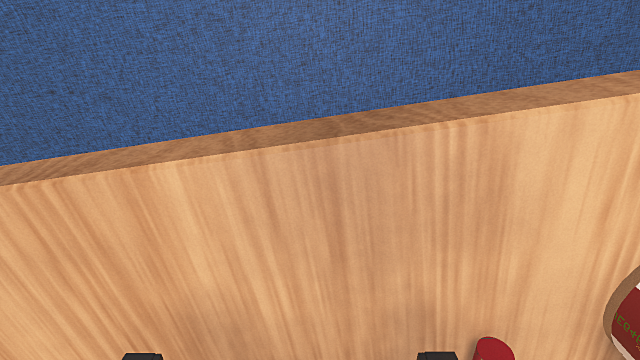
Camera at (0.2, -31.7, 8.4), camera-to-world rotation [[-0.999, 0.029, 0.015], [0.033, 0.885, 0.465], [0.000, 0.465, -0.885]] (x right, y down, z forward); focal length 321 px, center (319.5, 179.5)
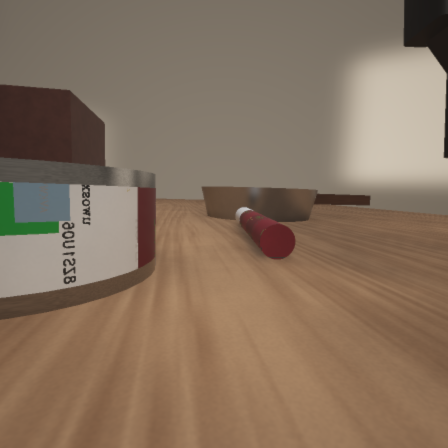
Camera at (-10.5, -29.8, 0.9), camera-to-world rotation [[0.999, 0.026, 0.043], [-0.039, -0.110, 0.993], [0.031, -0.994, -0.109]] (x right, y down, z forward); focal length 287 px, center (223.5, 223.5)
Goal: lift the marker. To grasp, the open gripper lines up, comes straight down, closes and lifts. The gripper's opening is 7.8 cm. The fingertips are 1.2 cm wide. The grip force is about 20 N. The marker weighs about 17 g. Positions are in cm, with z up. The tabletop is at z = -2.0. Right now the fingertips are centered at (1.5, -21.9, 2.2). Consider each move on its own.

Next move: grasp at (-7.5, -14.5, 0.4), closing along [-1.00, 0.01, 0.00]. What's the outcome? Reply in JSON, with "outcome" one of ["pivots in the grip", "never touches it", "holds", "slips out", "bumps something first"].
{"outcome": "never touches it"}

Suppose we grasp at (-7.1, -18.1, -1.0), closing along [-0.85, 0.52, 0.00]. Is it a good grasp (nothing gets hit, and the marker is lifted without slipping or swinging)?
No.

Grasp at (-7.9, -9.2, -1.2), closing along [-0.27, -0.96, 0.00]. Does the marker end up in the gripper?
No

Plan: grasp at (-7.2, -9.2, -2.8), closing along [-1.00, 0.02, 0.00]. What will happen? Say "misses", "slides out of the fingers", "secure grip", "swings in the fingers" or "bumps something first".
bumps something first

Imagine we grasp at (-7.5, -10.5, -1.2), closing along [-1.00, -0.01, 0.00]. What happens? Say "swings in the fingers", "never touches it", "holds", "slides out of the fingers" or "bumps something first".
holds

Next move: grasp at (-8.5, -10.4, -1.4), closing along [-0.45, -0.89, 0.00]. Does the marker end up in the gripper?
No.
